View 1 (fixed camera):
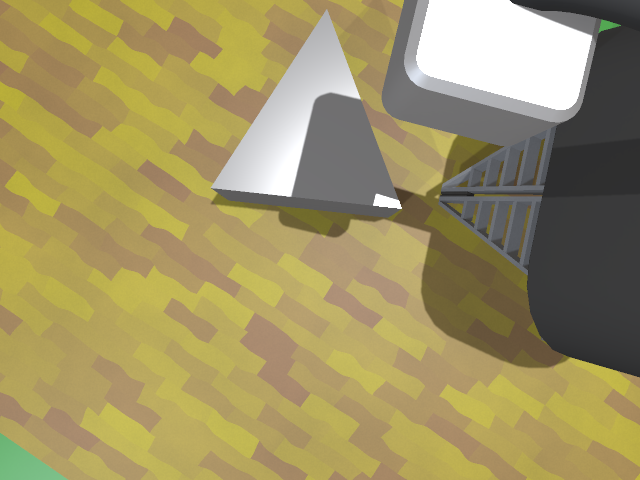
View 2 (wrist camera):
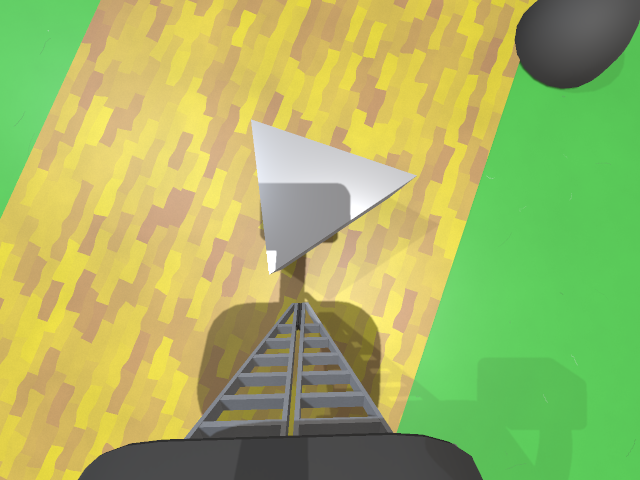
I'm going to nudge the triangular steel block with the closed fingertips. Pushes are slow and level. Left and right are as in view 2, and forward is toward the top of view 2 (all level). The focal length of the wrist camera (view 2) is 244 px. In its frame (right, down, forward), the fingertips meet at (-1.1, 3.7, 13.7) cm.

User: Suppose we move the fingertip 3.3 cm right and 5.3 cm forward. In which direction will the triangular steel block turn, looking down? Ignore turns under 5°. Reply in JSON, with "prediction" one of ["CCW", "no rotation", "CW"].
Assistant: {"prediction": "CCW"}

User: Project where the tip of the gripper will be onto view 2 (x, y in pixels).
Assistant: (358, 211)

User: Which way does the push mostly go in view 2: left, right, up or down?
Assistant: up

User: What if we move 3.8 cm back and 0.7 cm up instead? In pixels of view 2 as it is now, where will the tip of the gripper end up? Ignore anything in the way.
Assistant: (298, 383)
